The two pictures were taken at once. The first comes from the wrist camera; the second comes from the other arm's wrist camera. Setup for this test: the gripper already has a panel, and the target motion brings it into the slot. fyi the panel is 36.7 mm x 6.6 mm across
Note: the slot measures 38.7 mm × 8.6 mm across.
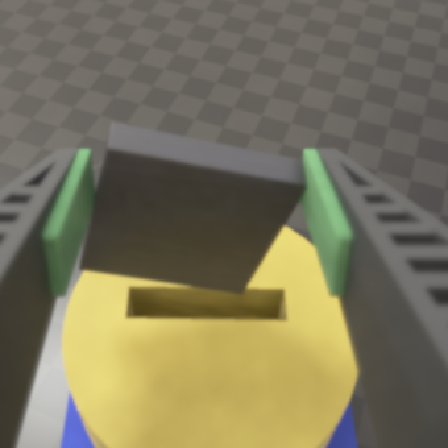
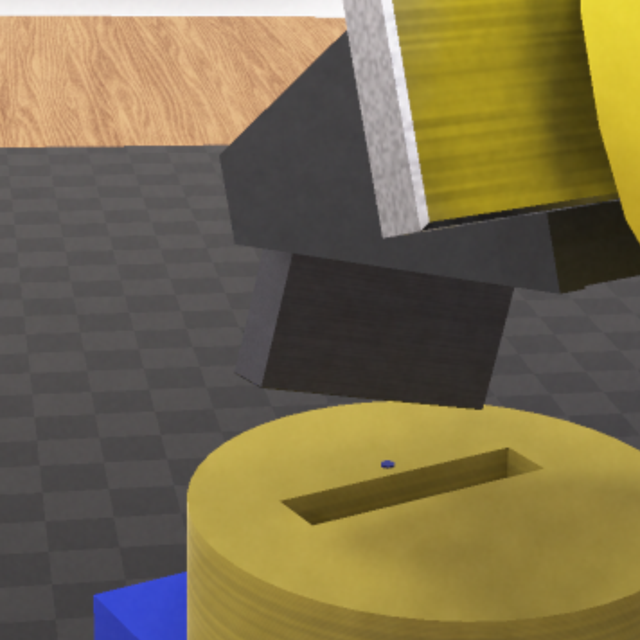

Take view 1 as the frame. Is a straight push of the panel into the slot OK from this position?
Not yet. Tilt the panel's back end 16° to the left and 2° toward the viewer, pivoting on its bottom. Move the panel 9.9 mm to the right. Then push it straight in.
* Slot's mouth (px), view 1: (206, 303)
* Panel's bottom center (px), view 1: (163, 270)
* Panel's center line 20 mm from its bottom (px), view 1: (186, 215)
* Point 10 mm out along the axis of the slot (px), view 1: (207, 281)
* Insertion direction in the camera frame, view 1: [0.00, 0.67, 0.74]
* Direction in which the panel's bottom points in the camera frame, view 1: [-0.27, 0.68, 0.68]
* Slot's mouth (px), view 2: (415, 484)
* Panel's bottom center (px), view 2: (362, 392)
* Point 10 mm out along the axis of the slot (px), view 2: (419, 418)
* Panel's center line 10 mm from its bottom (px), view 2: (380, 320)
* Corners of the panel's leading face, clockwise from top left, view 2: (234, 373), (453, 396), (482, 410), (260, 388)
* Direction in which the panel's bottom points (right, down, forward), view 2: [-0.24, 0.95, 0.19]
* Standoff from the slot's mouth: 15.8 mm
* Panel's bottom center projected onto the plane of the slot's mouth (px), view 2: (358, 500)
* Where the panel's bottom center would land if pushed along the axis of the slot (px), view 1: (165, 305)
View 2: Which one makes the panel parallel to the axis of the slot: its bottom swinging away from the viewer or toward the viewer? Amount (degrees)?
Away, 11°
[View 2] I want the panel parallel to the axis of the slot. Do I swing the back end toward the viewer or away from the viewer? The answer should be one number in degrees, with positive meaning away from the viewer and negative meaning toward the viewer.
-11
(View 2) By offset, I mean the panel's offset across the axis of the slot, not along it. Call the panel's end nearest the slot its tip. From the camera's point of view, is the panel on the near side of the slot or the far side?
The near side.
